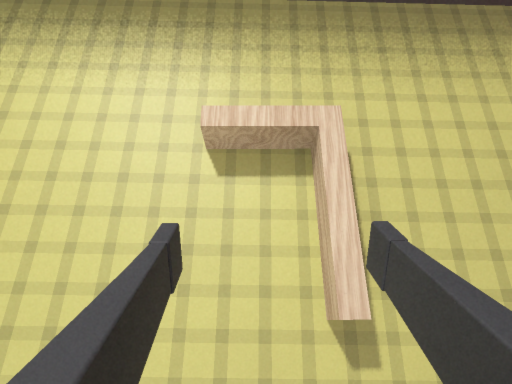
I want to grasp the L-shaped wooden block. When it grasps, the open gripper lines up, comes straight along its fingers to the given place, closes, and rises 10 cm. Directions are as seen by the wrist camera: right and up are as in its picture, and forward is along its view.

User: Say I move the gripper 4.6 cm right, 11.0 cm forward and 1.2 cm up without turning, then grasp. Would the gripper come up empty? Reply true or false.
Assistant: false
